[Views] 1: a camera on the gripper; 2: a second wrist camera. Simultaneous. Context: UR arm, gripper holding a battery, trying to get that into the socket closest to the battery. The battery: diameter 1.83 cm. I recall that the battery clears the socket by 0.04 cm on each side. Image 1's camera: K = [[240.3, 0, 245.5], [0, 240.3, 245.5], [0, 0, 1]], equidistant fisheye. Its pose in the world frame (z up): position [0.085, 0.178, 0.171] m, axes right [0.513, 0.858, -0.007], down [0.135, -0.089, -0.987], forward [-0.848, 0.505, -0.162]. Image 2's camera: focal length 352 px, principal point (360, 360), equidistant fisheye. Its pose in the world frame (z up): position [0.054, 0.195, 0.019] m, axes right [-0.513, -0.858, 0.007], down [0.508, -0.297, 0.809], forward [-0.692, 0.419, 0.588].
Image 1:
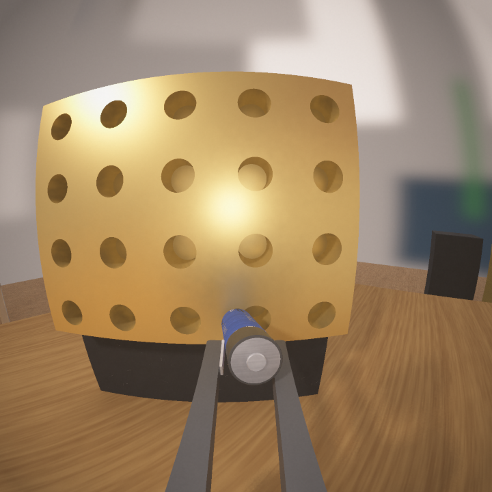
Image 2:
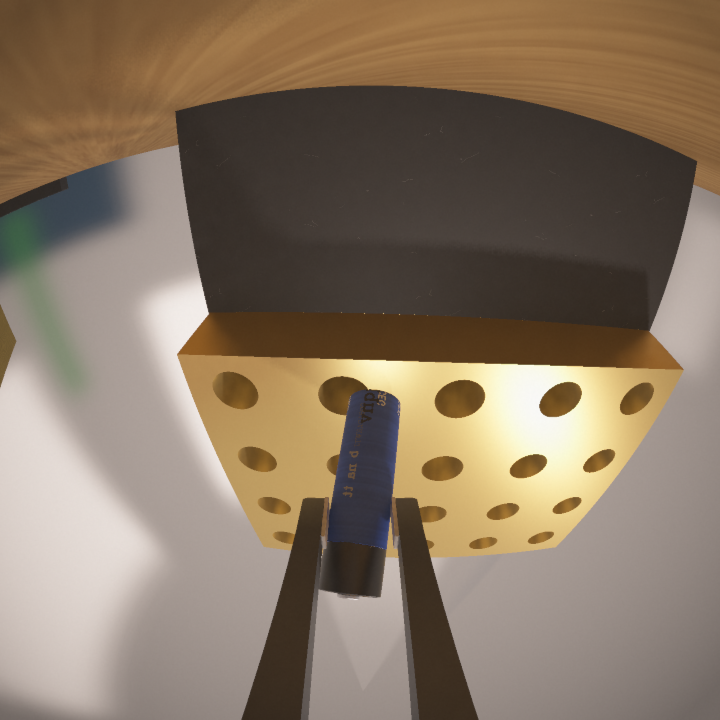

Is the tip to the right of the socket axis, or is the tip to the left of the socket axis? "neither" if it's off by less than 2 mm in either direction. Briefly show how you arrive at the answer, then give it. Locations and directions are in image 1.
Tip at (237, 323), socket at (255, 320)
Gap along the axis ≈ 3.0 mm
Pushed straight in, it lands at (236, 321)
Its miss has a component of 18.6 px to the left
Scale that way ≈ 1.67 px/mm
Offset = 18.6 / 1.67 = 11.1 mm
Answer: left

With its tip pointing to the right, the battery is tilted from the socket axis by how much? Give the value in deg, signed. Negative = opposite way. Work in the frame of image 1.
-6

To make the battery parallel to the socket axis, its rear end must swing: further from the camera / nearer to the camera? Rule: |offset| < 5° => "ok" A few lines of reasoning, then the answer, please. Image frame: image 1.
If it were straight, the battery would be seen about 28° from end-on
It's seen about 13° from end-on
Its rear end leans 28 - 13 = 15° nearer to the camera, so its tip points further from the camera
Answer: further

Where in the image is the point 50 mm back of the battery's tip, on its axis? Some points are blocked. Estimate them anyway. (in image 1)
(249, 348)

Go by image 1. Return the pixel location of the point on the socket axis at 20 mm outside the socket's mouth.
(259, 336)

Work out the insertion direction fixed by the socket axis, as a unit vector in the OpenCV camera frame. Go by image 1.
[-0.06, -0.16, 0.99]

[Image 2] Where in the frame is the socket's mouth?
(344, 396)

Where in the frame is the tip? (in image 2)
(374, 402)

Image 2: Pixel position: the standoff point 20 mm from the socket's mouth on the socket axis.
(338, 438)

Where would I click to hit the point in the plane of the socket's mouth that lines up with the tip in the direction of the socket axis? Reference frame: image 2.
(375, 396)

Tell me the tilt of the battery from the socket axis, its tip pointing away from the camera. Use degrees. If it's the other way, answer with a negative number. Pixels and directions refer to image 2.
-17

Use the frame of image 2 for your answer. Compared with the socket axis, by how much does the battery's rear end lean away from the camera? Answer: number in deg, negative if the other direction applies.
17
